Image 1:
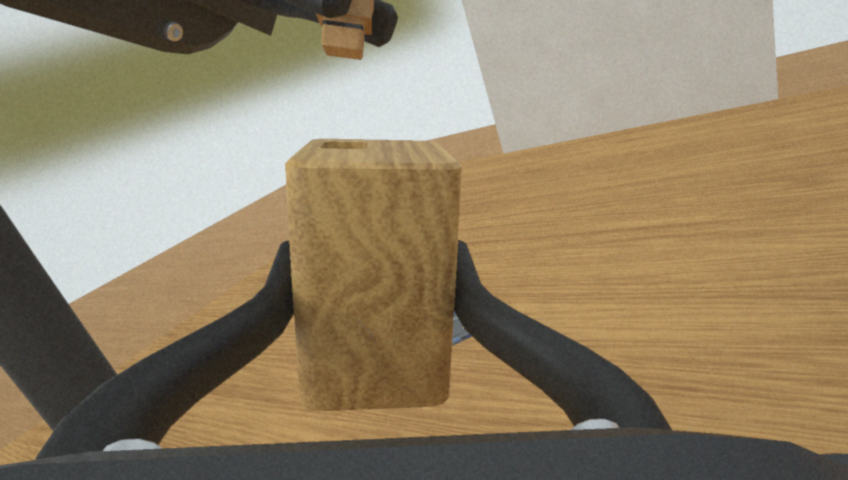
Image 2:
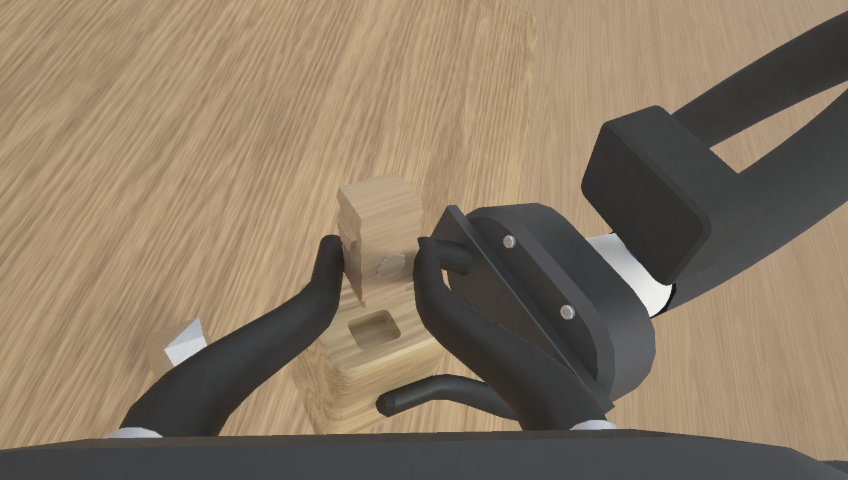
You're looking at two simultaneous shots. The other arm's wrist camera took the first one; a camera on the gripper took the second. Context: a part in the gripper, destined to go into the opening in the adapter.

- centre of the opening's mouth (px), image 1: (344, 145)
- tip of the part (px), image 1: (342, 52)
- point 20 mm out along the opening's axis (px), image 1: (342, 41)
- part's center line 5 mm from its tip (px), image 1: (344, 26)
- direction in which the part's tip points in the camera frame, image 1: [-0.10, 0.98, 0.17]
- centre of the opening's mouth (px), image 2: (374, 329)
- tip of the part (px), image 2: (377, 289)
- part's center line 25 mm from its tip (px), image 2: (379, 206)
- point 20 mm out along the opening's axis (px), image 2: (389, 280)
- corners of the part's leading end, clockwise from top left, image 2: (350, 286), (390, 271), (405, 293), (364, 309)
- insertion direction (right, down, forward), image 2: [-0.24, 0.68, 0.69]
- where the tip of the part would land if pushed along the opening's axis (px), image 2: (365, 332)
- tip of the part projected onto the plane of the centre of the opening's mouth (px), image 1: (344, 143)
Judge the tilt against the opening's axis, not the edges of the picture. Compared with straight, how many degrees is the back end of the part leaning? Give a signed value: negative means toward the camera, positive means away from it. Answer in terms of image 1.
+7.6°
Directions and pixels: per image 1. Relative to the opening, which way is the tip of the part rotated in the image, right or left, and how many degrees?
Left, 5.5 degrees
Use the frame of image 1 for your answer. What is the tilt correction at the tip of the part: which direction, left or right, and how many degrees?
Right, 5.5°
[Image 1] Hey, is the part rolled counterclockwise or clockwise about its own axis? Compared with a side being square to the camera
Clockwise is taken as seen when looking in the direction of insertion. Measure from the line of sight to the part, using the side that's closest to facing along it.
clockwise
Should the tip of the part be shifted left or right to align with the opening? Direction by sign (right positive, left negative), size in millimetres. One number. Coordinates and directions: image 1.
0.0
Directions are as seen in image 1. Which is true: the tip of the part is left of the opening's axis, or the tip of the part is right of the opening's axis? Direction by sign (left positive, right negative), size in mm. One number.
0.0
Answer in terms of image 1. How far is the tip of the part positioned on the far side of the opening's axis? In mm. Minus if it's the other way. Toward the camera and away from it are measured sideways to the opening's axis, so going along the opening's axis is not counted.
2.6
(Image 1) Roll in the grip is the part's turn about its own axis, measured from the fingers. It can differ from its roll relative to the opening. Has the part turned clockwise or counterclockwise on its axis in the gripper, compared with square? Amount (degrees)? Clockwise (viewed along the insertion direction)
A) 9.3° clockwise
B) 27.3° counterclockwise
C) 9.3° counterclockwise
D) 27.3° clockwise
B
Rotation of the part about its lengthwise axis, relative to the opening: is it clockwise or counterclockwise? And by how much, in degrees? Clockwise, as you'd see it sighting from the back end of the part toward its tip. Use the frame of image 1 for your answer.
clockwise, 0.2°
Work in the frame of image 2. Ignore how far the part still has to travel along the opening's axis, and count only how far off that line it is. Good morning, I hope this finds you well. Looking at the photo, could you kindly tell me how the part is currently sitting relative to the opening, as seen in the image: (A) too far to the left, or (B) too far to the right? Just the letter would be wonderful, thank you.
A
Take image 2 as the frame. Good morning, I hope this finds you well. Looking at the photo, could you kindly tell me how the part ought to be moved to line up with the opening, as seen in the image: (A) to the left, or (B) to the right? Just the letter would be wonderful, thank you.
B
